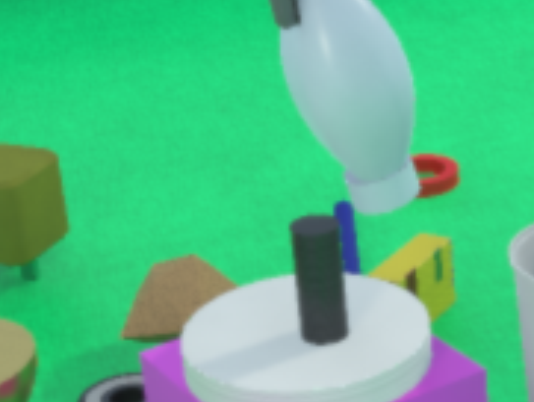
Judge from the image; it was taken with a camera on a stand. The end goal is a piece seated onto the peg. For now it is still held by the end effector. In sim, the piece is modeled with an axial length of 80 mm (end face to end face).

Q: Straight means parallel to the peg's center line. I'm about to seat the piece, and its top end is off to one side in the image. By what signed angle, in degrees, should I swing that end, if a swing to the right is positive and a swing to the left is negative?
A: 12.3°

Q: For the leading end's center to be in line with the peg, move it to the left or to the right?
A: Left

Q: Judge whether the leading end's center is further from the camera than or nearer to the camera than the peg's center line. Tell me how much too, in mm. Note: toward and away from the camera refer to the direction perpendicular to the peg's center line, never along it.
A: Unclear from this view: probably between 5.0 mm nearer and 6.0 mm further. I'd look again from closer, or from another side.
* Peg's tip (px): [314, 224]
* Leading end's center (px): [386, 196]
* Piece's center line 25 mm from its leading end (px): [365, 132]
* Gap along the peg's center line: 6.4 mm
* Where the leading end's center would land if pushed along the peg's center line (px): [388, 214]
